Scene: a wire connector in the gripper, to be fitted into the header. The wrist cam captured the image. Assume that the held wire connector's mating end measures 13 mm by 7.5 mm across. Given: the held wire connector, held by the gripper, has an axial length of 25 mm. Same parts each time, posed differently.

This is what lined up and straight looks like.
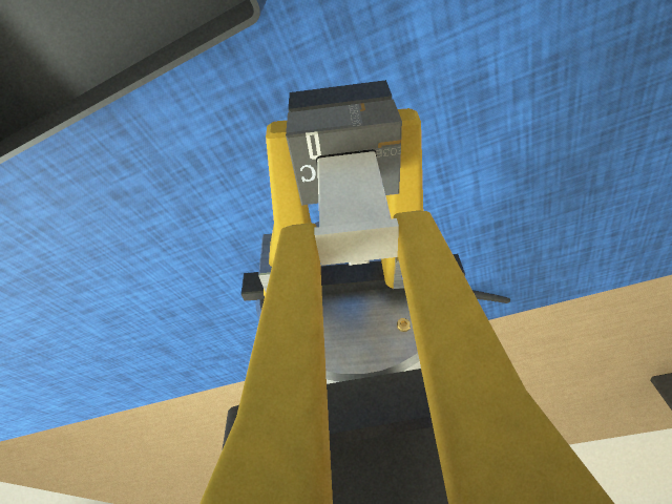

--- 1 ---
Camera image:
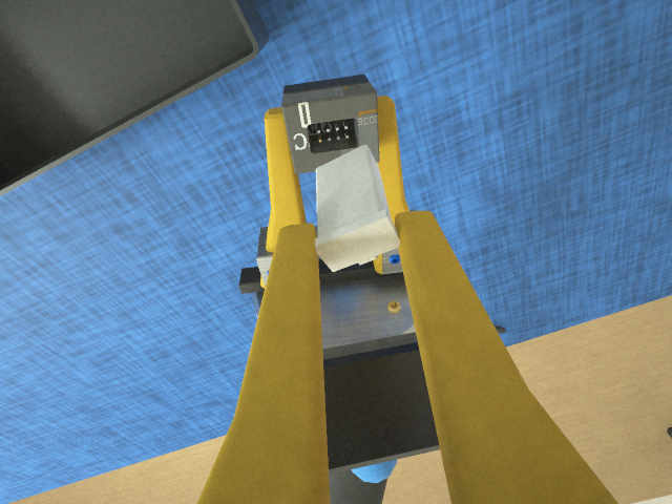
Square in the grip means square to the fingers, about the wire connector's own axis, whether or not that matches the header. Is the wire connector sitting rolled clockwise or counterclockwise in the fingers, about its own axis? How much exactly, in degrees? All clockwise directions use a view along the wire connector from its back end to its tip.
Counterclockwise, 22 deg
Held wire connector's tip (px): [347, 168]
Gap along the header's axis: 19.0 mm
